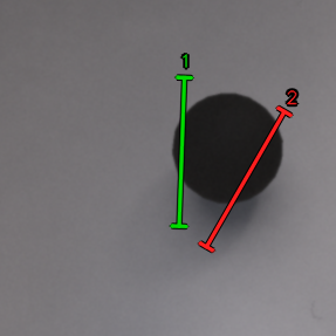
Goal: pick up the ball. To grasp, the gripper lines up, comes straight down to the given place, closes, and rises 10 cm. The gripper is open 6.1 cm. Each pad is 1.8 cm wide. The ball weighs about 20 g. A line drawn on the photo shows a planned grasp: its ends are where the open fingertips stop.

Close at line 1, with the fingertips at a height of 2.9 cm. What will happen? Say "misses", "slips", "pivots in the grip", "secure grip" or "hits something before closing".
slips
